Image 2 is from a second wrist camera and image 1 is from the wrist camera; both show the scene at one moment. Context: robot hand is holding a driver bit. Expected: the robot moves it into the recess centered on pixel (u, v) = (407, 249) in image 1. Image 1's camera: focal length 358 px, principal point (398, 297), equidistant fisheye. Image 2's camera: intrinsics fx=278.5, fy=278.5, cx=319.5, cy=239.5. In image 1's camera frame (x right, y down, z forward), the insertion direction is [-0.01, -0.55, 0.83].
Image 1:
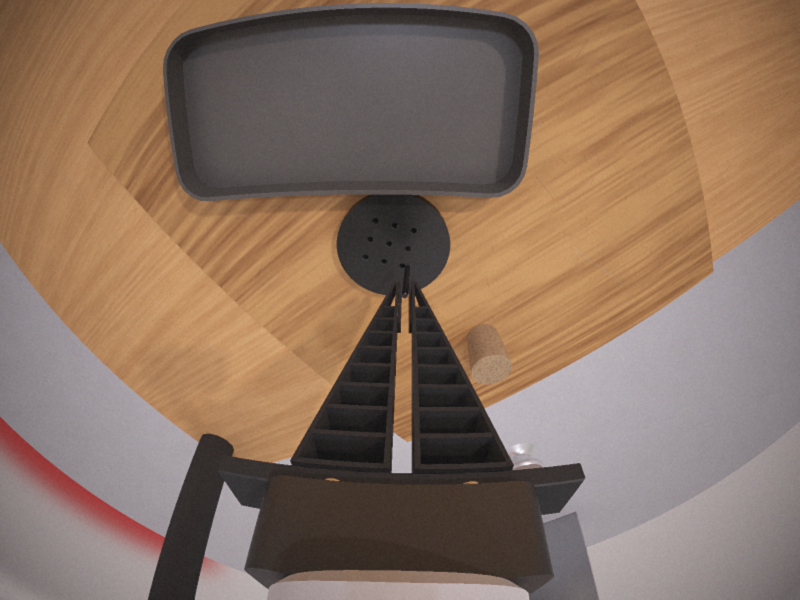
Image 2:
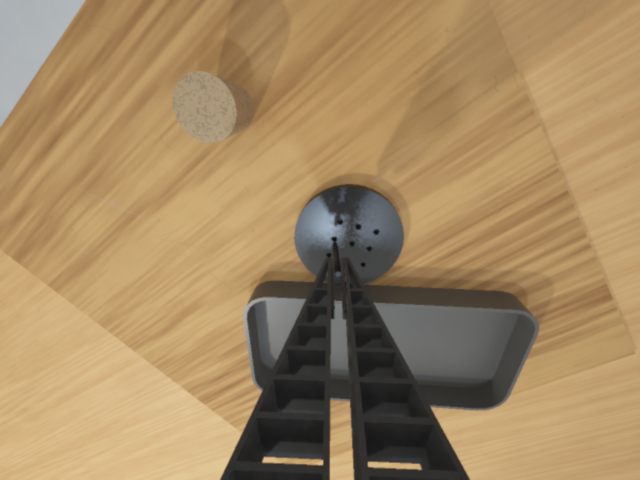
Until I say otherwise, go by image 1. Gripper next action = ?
Swing the driver bit's back end 4 degrees right, pivoting on its tip. Roll it 15 degrees clockwise, as seen from its back end. Shift the driver bit 0.8 mm right and 4.1 mm to the near side. Then push it straight in.
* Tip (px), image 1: (407, 267)
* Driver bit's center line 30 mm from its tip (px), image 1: (404, 294)
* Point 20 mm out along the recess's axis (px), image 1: (408, 264)
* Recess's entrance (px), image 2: (334, 239)
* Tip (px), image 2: (334, 244)
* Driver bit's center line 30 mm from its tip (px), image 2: (338, 272)
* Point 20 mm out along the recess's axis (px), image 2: (333, 254)
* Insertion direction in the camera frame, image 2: [0.07, -0.43, 0.90]
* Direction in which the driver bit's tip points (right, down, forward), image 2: [-0.01, -0.45, 0.89]
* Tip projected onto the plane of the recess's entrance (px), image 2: (335, 233)
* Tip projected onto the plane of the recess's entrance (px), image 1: (406, 255)
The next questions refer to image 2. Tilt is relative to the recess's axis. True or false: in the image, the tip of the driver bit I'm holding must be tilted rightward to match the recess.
True
